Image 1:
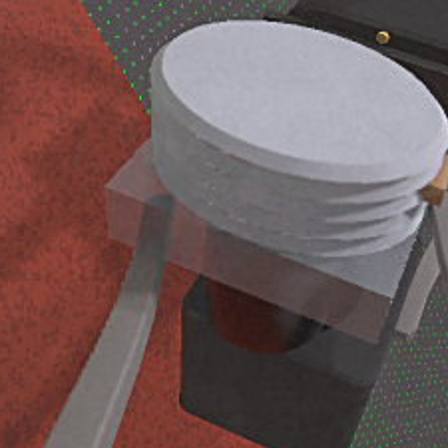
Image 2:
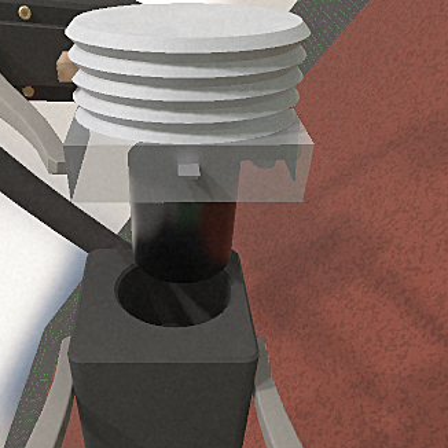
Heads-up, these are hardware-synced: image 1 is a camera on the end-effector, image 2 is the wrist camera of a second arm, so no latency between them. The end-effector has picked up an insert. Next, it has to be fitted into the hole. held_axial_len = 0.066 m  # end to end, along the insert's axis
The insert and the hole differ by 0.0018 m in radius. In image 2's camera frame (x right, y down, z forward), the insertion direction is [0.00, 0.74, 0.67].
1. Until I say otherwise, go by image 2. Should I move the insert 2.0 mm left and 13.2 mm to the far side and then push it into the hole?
Not yet. That move goes the wrong way. Shift the insert 2.0 mm left and 13.2 mm to the near side. Then push it straight in.
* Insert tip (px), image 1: [265, 301]
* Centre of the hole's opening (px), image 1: [292, 275]
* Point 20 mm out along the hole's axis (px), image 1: [302, 224]
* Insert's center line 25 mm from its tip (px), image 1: [276, 234]
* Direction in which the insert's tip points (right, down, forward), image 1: [-0.13, 0.71, 0.69]
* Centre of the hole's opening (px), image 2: [174, 287]
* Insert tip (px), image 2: [181, 255]
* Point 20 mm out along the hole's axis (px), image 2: [175, 230]
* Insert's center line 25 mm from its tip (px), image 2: [183, 183]
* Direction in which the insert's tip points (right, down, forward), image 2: [0.00, 0.74, 0.67]
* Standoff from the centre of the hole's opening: 2.9 mm
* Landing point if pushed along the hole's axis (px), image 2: [181, 263]
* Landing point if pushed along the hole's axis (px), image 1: [264, 308]
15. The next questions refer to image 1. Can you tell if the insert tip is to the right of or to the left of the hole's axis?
Left
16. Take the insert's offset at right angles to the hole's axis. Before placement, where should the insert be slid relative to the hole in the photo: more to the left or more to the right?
It should be slid more to the right.
